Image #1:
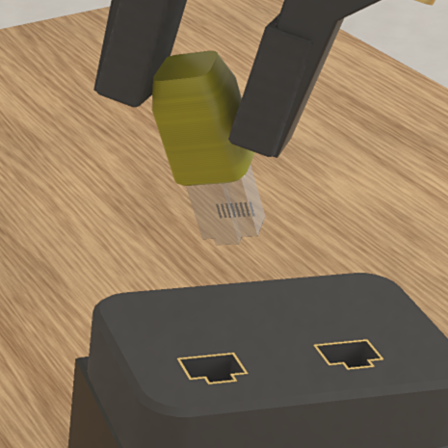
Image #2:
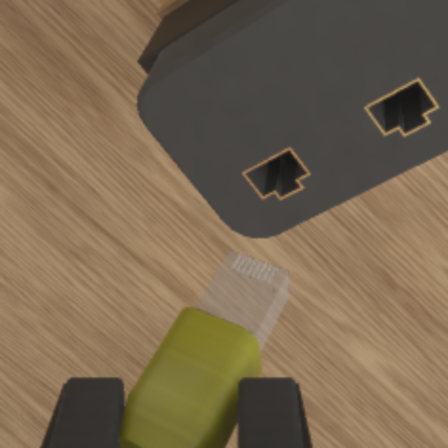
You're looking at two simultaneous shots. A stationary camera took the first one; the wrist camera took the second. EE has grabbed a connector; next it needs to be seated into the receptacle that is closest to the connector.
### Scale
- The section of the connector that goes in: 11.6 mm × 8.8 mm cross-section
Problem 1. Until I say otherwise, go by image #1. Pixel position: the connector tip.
(234,228)
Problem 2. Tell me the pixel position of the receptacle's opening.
(212,366)
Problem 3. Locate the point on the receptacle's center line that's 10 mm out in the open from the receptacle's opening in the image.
(217,326)
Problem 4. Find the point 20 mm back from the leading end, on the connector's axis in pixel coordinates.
(209,145)
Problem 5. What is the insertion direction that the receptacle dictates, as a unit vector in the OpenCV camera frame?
[-0.06, 0.87, 0.49]
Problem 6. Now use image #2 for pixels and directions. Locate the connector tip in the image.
(260,271)
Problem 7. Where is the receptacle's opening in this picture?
(276,173)
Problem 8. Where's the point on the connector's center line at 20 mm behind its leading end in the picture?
(208,364)
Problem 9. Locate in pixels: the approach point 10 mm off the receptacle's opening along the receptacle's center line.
(271,200)
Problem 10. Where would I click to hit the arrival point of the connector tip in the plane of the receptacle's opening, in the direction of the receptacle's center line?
(277,170)
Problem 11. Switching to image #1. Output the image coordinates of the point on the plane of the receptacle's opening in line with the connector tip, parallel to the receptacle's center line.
(214,364)
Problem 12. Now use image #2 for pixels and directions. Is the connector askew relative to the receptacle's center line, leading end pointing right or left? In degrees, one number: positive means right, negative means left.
17
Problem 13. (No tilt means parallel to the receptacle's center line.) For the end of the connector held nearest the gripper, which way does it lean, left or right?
left
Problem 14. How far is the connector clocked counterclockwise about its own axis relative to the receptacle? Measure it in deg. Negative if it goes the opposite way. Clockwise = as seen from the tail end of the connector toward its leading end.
-36
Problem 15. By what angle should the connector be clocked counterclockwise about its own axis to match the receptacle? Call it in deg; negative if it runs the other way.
36
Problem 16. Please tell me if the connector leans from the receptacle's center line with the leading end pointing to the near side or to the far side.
Near side
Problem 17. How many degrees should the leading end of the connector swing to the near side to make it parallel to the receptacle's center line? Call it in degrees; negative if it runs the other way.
-14
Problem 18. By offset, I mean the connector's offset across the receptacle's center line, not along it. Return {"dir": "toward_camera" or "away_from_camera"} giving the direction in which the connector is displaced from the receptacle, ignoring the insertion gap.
{"dir": "toward_camera"}
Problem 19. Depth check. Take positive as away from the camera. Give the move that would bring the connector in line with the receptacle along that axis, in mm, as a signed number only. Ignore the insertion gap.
+1.0
